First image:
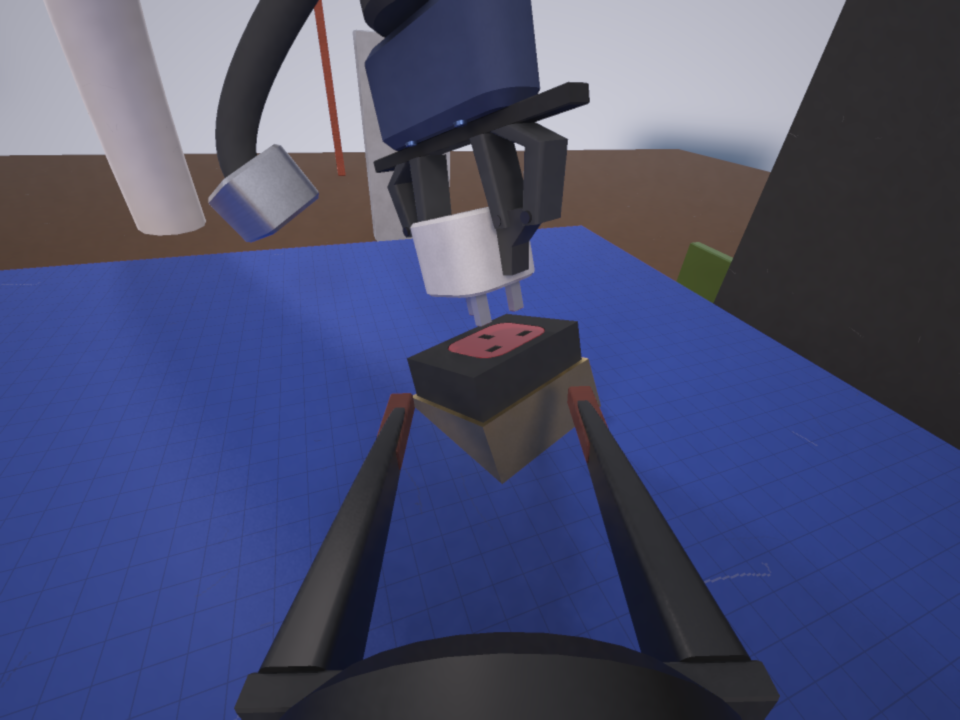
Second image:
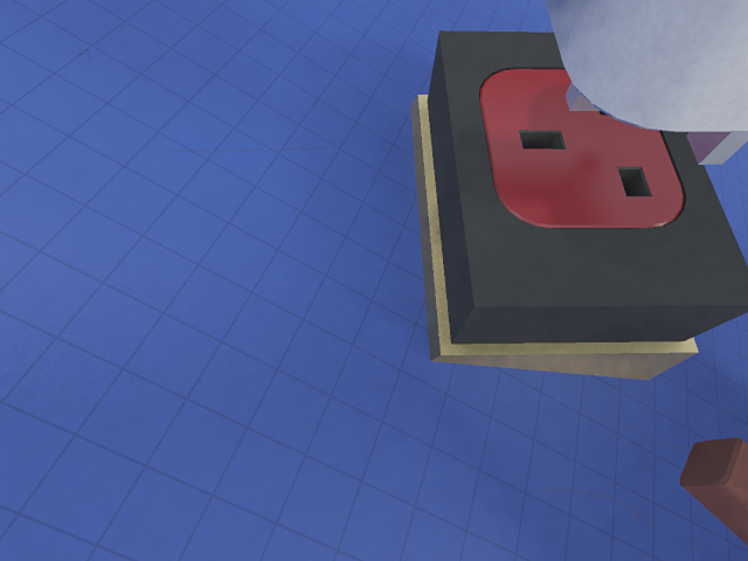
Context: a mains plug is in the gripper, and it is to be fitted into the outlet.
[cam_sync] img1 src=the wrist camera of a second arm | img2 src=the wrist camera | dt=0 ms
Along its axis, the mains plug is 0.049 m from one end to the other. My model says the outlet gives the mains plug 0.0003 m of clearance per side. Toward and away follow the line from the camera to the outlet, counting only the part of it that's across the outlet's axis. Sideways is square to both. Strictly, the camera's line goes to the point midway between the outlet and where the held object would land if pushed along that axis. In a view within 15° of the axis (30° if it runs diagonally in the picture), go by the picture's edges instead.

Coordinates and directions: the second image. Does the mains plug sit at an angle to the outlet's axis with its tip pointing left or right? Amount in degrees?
Right, 0.8°
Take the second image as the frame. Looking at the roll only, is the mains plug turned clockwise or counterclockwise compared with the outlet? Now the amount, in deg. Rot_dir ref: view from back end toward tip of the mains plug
0.0°
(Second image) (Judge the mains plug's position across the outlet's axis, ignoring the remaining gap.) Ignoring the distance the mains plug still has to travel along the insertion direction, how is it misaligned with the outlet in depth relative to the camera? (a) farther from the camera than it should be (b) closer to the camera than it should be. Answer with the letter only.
b
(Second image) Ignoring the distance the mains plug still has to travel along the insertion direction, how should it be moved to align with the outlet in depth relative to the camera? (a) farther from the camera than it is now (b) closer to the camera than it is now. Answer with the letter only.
a
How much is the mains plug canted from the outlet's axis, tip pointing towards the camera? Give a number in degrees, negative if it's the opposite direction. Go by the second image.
-0.9
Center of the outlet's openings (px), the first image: (496, 338)
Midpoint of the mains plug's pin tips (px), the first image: (487, 315)
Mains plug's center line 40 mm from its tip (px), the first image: (470, 231)
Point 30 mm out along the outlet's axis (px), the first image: (485, 280)
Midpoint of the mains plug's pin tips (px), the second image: (629, 104)
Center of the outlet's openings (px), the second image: (576, 139)
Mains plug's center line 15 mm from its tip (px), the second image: (682, 25)
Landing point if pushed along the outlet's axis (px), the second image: (592, 157)
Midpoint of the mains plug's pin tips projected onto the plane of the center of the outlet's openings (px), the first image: (492, 342)
